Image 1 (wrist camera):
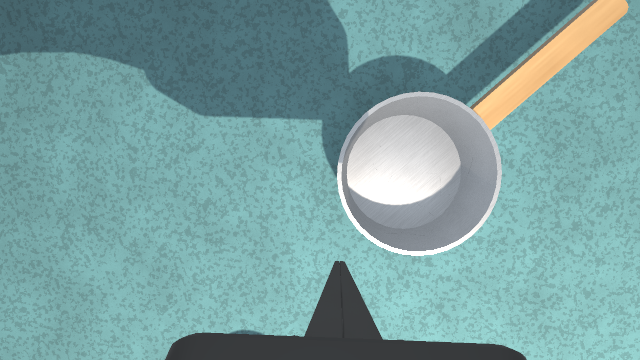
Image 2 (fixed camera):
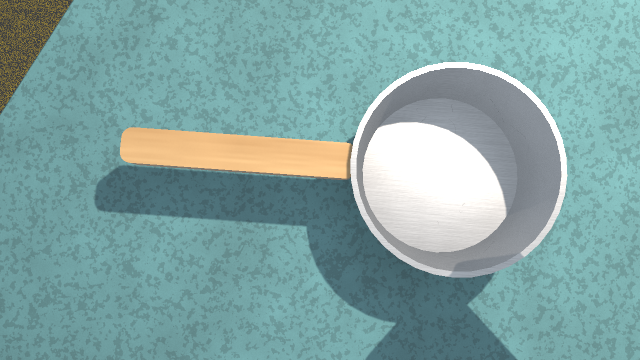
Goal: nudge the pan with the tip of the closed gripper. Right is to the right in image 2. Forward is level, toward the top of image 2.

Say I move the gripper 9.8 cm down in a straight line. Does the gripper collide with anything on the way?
No
